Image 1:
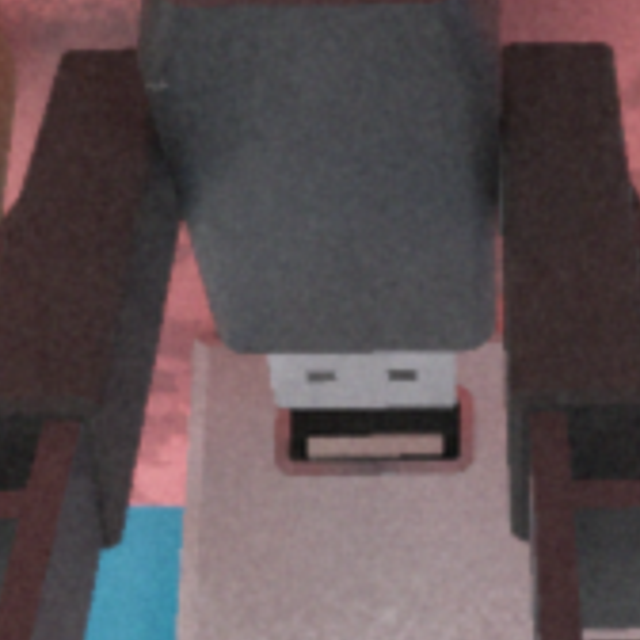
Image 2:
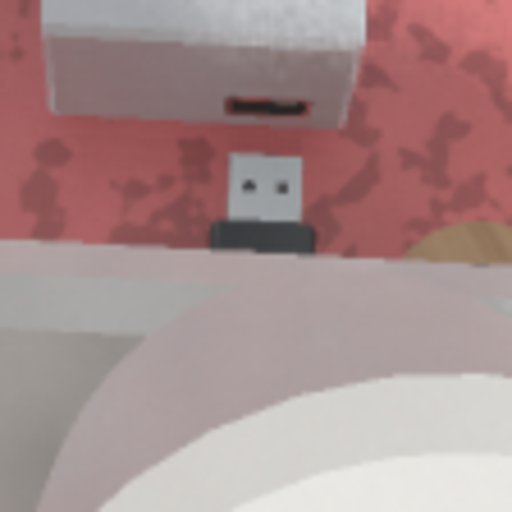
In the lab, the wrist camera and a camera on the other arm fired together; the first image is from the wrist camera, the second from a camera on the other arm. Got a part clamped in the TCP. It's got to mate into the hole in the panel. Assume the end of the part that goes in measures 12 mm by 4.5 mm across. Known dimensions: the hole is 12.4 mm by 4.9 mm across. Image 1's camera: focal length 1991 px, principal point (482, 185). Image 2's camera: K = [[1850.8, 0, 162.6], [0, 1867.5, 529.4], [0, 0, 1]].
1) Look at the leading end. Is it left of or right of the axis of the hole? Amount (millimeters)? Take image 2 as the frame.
Right, 0.1 mm
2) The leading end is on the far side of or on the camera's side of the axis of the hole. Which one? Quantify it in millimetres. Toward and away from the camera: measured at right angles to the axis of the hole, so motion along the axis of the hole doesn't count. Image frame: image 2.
Far side, 0.1 mm
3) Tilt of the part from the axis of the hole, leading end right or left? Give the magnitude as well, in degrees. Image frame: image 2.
0 degrees
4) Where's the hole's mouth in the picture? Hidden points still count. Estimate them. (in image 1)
(374, 430)
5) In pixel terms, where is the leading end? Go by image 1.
(366, 377)
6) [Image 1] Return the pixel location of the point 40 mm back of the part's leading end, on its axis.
(326, 70)
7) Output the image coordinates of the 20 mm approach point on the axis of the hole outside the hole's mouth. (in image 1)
(358, 314)
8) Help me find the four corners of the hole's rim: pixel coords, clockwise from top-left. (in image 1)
(289, 399), (460, 397), (461, 460), (287, 463)
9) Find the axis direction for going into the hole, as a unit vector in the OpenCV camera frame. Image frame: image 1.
[0.00, 0.48, 0.88]
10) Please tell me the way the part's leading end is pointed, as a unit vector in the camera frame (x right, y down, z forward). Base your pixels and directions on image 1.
[0.00, 0.47, 0.88]
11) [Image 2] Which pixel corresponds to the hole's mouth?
(267, 107)
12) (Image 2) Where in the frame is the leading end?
(265, 160)
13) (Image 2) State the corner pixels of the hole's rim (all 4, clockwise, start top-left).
(231, 98), (306, 102), (303, 115), (229, 111)
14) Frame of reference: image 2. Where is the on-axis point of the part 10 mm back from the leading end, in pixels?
(263, 217)
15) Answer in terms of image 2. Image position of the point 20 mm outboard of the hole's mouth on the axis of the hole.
(263, 220)
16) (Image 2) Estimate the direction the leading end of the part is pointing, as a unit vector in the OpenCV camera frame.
[0.06, -0.97, 0.24]
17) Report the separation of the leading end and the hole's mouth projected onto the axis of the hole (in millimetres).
9.4 mm
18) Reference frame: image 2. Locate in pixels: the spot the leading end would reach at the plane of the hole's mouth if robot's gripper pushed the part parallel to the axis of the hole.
(268, 107)
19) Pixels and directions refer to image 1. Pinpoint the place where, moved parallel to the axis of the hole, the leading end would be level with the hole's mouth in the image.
(374, 428)
